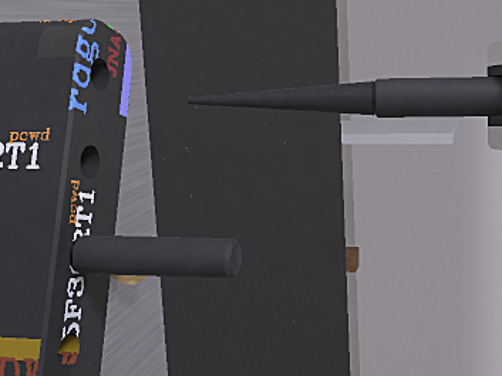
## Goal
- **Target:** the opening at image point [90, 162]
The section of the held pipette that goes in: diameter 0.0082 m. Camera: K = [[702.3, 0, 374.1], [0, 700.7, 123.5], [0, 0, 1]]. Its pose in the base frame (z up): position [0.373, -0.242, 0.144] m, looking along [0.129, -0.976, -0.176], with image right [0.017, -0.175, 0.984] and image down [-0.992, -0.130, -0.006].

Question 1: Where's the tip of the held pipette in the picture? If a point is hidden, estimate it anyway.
(188, 100)

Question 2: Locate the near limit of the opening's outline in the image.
(80, 162)

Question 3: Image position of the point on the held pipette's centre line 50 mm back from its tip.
(391, 97)

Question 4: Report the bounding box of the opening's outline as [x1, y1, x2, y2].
[80, 145, 99, 179]

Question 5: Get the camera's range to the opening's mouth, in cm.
19.2 cm

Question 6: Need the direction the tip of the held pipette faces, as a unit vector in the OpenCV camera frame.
[-1.00, 0.01, 0.09]

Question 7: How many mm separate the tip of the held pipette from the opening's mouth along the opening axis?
26.9 mm

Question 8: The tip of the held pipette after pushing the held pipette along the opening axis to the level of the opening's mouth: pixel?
(88, 102)

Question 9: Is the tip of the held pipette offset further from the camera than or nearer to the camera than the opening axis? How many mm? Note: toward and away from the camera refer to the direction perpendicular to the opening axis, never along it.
nearer, 0.7 mm

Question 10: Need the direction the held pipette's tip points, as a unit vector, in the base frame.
[-0.02, 0.08, -1.00]

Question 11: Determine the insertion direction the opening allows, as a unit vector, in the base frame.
[0.00, 0.00, -1.00]

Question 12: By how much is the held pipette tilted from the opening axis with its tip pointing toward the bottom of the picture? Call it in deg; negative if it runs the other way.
0

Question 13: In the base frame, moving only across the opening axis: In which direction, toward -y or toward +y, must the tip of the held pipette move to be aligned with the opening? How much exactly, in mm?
-y, 2.5 mm

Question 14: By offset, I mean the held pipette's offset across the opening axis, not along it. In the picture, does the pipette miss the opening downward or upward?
It misses upward in the picture.

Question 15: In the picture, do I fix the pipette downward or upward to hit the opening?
Fix it downward in the picture.

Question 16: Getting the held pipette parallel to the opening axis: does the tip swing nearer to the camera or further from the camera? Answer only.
further

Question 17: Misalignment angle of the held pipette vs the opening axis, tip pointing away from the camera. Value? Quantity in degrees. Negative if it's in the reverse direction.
-5
